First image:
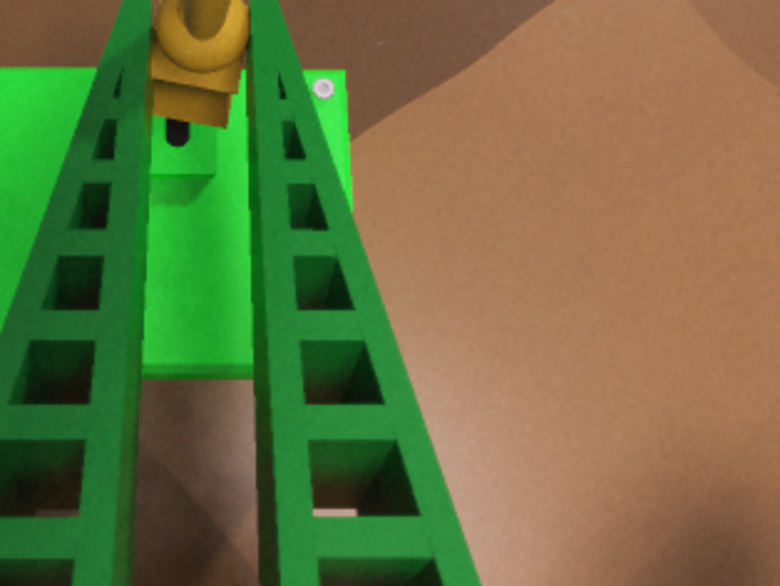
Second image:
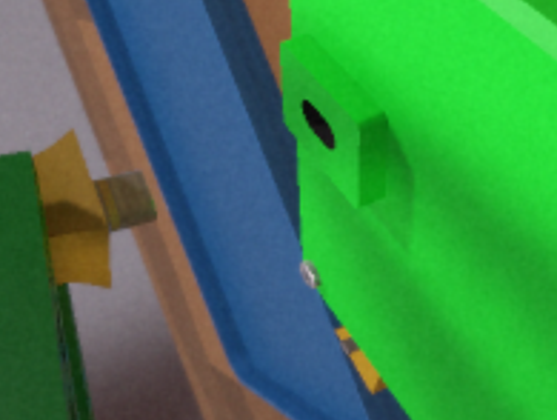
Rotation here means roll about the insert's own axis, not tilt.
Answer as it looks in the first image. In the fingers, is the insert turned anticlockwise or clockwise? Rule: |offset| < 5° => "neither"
clockwise
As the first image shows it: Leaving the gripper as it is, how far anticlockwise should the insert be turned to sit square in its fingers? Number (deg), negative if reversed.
9
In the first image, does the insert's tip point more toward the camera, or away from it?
away
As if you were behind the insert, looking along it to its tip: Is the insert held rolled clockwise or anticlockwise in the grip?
clockwise
